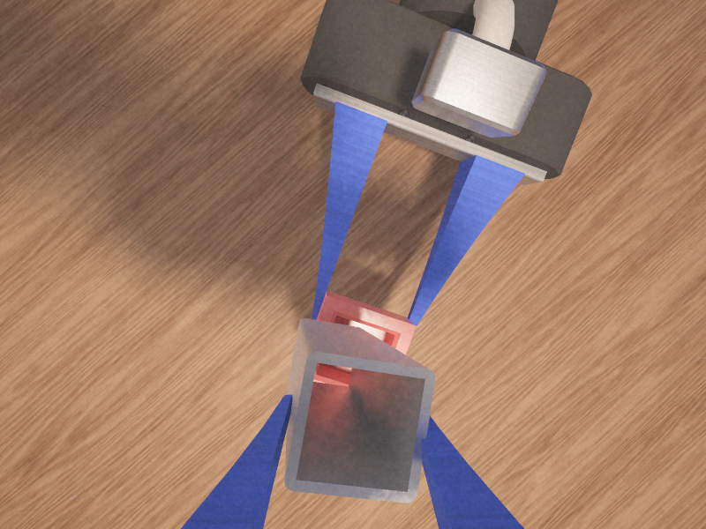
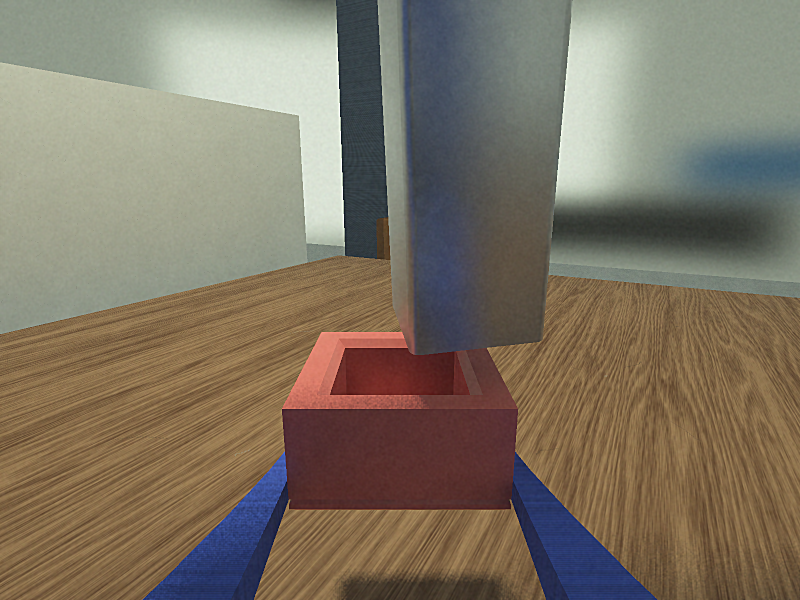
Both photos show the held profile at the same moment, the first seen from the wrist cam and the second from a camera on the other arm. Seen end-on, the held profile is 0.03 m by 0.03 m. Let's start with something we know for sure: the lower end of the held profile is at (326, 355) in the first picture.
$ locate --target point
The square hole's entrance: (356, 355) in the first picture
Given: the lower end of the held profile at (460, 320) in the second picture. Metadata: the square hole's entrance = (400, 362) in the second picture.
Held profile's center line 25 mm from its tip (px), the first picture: (331, 365)
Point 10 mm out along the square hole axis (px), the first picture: (357, 361)
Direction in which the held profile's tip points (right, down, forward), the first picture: [-0.15, 0.06, 0.99]
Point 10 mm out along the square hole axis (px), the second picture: (400, 324)
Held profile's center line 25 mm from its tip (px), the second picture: (461, 218)
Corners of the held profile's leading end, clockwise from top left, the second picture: (391, 303), (498, 292), (546, 341), (410, 356)
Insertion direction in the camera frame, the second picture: [0.00, 0.97, 0.26]
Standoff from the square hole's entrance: 10.6 mm
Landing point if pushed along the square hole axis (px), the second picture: (459, 360)
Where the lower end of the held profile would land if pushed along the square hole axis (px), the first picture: (326, 349)

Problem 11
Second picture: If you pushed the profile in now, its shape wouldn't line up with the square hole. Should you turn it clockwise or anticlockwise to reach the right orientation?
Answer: Turn it clockwise.

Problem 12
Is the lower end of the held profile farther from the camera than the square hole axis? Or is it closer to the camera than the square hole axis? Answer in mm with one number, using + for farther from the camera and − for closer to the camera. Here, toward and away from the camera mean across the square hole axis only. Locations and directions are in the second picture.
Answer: +2.5

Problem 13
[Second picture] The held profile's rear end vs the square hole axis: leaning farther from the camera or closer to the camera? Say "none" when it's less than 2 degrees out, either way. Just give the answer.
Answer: Closer

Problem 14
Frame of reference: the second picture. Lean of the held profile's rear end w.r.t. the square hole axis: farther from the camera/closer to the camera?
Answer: Closer

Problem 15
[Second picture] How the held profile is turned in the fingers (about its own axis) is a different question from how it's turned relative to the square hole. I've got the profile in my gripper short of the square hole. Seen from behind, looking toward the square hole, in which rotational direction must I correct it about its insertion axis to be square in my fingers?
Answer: Counter-clockwise

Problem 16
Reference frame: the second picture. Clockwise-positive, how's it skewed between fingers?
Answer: +11°

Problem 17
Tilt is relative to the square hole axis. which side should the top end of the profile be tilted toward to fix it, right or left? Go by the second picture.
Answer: right

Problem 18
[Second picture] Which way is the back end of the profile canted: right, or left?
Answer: It's canted left.
